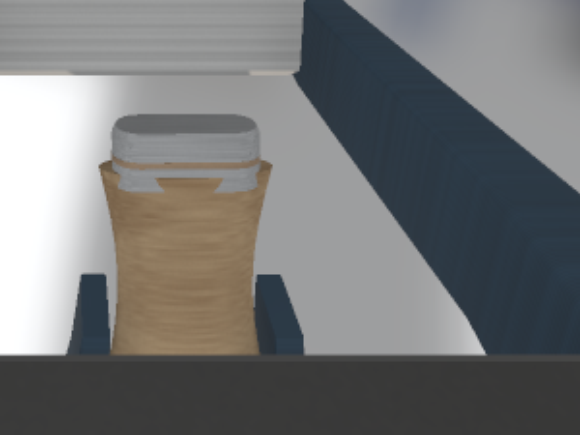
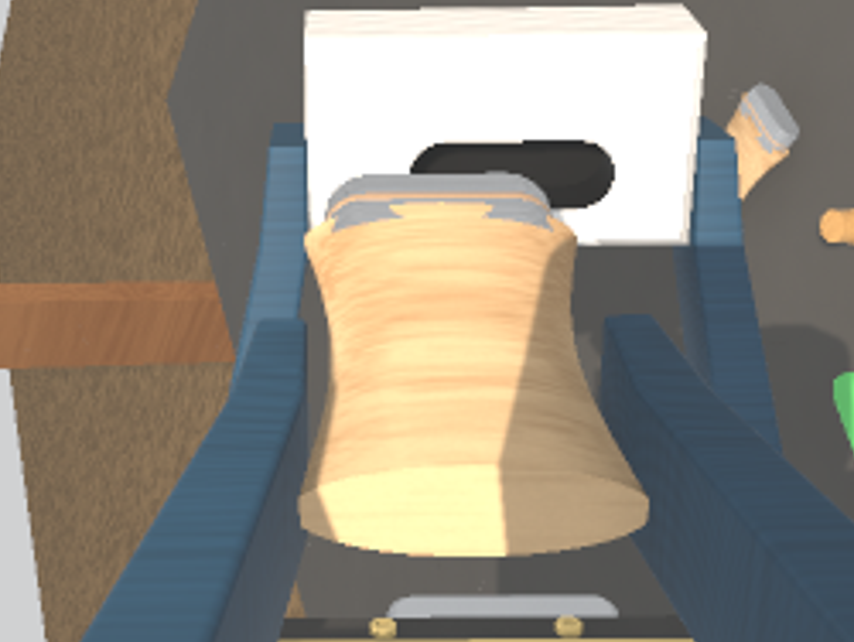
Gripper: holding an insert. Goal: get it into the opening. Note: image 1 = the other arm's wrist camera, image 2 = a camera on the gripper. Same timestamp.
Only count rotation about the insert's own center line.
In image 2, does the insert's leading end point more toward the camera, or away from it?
Away
